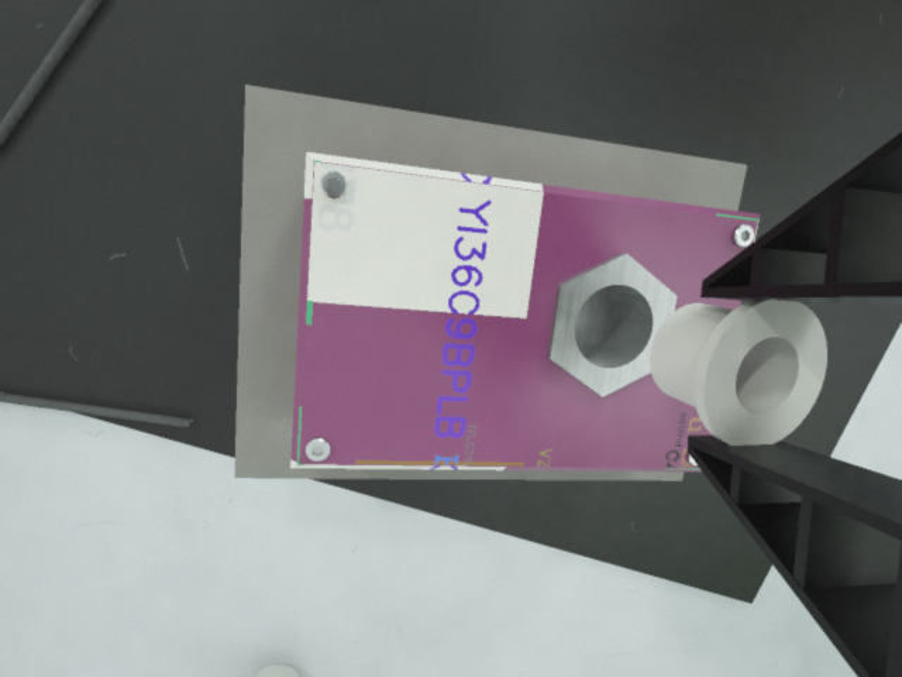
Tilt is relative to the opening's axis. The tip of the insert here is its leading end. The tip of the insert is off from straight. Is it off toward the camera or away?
toward
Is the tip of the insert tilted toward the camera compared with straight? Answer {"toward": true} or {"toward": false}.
{"toward": true}
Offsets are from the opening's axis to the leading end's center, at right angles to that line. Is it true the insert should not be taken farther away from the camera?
Yes
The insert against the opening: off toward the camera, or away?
away
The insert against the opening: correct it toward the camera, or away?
toward the camera
